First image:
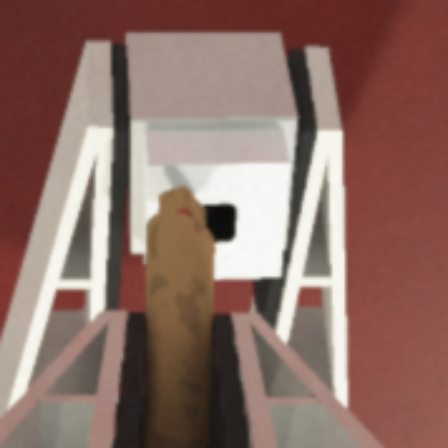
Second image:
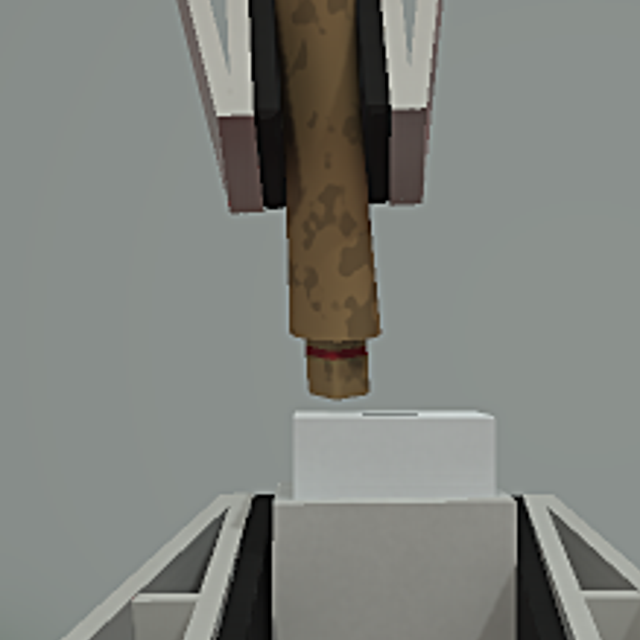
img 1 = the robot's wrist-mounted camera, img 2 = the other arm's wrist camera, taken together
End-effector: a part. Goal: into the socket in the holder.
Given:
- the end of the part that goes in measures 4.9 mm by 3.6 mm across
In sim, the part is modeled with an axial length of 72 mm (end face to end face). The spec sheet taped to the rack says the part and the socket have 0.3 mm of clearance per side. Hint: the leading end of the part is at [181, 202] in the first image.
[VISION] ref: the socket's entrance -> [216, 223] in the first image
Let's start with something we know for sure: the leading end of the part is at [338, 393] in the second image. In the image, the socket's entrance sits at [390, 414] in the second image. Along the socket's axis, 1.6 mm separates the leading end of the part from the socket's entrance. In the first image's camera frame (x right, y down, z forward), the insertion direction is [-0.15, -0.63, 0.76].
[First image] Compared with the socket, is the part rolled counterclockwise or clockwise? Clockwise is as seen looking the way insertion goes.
Counterclockwise

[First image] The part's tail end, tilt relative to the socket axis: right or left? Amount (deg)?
5° left

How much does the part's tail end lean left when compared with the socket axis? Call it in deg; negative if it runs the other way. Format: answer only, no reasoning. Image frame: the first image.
5

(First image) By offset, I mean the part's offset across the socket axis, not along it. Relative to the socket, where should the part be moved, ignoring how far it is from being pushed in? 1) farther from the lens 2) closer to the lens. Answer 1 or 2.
1

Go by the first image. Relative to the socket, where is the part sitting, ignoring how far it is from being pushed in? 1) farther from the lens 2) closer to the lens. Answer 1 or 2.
2

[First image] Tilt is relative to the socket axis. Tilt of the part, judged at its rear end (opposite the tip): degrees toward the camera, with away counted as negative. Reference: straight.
-10°

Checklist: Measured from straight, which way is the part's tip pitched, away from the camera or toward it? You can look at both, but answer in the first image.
The tip is pitched 10° toward the camera.

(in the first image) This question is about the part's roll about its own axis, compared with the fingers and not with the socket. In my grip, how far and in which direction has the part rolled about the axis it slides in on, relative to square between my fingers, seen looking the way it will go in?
30° counterclockwise

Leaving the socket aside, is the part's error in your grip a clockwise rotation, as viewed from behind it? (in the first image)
No
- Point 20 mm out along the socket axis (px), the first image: [232, 352]
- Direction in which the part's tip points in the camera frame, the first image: [-0.06, -0.76, 0.65]
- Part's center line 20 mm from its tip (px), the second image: [324, 155]
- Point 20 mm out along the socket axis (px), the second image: [391, 170]
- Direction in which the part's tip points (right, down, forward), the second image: [0.04, 0.99, 0.17]
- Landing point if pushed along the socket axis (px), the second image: [338, 412]
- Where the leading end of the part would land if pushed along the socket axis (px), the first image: [180, 192]
